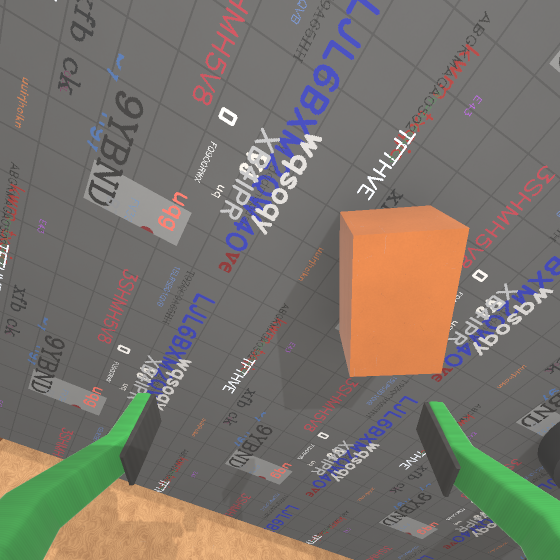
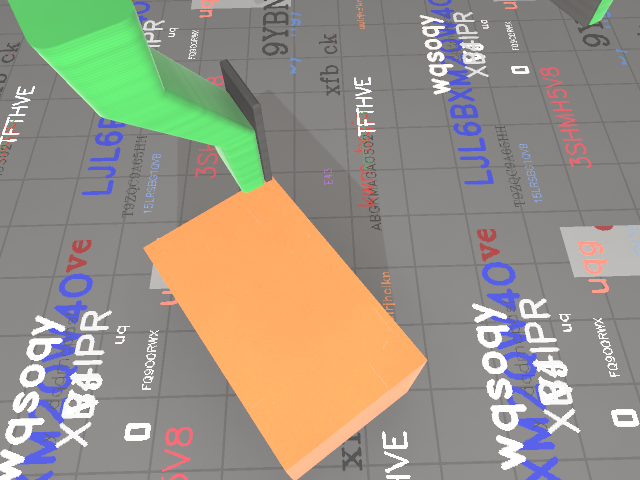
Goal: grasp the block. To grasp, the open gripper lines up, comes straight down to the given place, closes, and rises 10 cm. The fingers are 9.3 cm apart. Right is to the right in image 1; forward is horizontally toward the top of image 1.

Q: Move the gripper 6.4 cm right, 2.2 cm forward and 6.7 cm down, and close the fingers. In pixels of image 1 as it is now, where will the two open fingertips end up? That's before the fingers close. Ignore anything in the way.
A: (323, 274) and (506, 278)

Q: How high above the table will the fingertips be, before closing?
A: 2.2 cm

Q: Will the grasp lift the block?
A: Yes
